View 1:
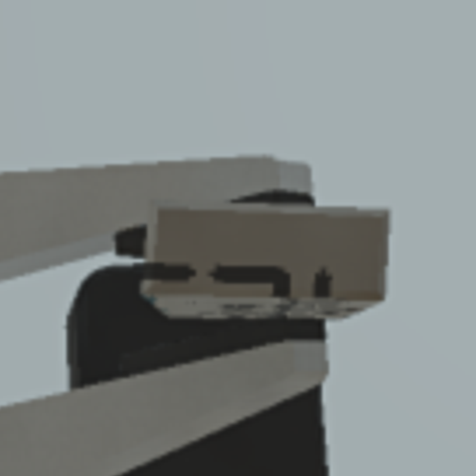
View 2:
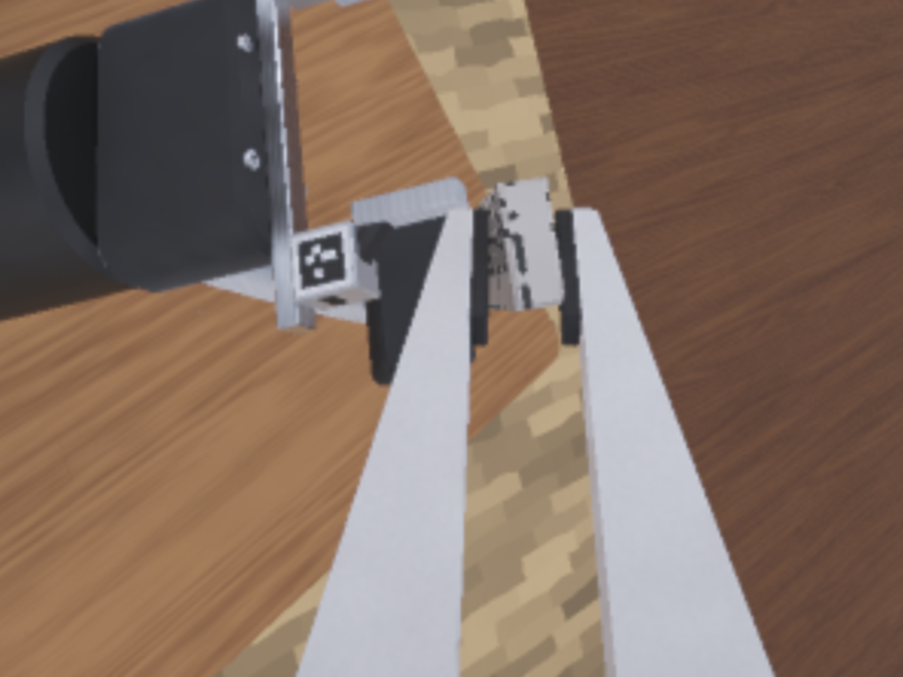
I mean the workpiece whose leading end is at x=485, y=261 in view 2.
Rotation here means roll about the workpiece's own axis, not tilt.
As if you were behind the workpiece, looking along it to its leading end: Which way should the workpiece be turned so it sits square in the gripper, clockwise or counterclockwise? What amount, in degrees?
Clockwise, 8°

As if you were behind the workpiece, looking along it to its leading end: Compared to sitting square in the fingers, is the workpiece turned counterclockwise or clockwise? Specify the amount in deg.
Counterclockwise, 8°

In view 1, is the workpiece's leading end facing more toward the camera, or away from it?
Toward
